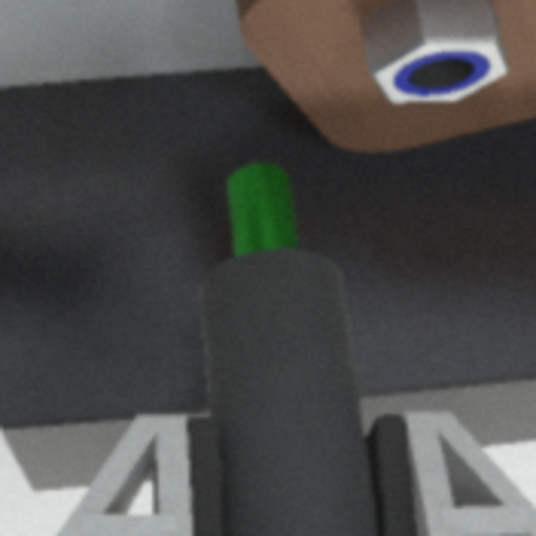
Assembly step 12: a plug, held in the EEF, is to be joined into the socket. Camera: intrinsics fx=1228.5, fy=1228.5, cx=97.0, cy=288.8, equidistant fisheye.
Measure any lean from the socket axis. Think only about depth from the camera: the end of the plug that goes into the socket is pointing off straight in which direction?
Away from the camera

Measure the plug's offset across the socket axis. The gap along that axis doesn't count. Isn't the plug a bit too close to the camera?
No

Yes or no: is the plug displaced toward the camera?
No

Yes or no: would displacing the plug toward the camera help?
Yes

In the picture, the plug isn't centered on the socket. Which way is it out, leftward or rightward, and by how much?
Leftward, 17 mm

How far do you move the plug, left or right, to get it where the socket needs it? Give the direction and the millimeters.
17 mm right
